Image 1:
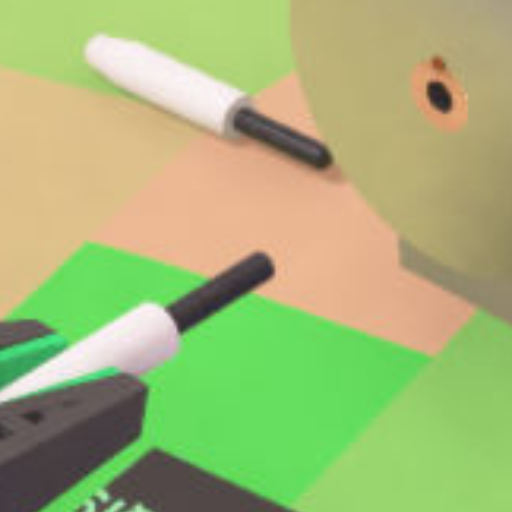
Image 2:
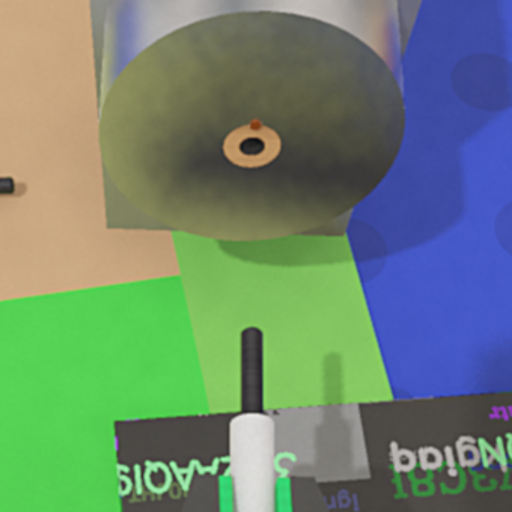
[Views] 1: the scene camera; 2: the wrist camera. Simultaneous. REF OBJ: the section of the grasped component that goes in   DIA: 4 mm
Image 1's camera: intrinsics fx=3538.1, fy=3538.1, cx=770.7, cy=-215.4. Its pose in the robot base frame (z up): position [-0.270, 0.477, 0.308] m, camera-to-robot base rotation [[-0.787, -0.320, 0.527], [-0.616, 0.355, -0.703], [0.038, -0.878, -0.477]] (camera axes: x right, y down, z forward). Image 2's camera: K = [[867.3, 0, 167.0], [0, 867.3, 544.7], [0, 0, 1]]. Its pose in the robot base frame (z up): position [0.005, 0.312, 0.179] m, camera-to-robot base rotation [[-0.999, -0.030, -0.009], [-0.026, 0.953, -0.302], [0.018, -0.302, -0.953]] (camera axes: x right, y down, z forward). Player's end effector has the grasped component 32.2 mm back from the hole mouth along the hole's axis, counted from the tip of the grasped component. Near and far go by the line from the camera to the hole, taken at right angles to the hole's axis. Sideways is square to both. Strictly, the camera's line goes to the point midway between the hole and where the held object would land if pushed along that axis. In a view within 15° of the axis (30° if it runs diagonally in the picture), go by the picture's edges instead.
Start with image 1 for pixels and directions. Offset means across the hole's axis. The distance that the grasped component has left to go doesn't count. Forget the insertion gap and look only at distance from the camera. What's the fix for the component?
Move it toward the camera.

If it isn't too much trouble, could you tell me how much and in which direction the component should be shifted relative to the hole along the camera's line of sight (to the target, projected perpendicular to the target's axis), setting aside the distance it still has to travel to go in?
5 mm toward the camera

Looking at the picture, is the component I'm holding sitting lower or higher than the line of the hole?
lower

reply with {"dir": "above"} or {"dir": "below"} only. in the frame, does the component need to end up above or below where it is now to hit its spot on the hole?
{"dir": "above"}

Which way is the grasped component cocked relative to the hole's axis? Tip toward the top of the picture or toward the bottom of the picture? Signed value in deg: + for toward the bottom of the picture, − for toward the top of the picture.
0
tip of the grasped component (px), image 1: (266, 263)
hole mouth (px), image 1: (439, 96)
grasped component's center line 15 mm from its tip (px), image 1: (177, 318)
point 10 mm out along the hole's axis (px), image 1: (385, 129)
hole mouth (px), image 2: (252, 146)
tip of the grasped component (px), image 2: (251, 330)
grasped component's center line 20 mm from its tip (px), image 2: (252, 434)
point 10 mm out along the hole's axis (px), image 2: (252, 193)
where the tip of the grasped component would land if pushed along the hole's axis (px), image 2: (251, 179)
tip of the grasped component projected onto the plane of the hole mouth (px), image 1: (444, 151)

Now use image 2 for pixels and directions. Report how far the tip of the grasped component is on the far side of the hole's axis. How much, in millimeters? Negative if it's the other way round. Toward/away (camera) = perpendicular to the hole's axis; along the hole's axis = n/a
8

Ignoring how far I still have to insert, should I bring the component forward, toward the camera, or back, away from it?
I should bring it forward.
